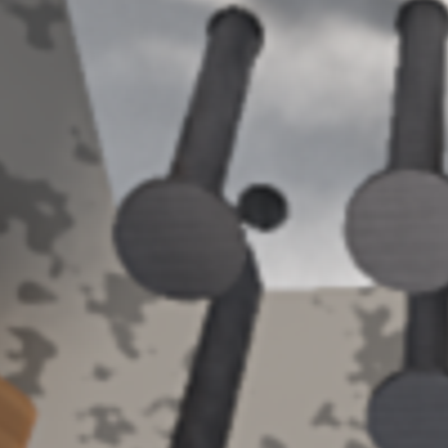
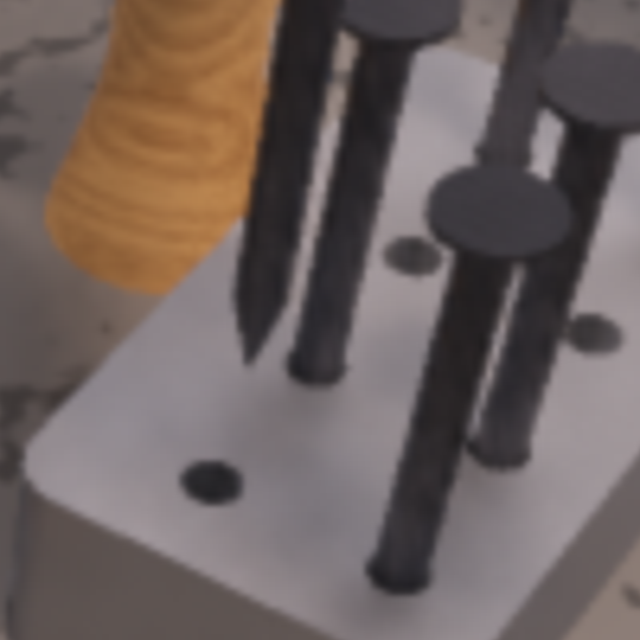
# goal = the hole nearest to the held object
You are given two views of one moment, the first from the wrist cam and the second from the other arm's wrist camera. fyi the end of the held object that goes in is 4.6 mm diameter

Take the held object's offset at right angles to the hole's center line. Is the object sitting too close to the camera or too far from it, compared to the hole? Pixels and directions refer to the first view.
Too close
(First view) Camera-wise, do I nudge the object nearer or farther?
farther
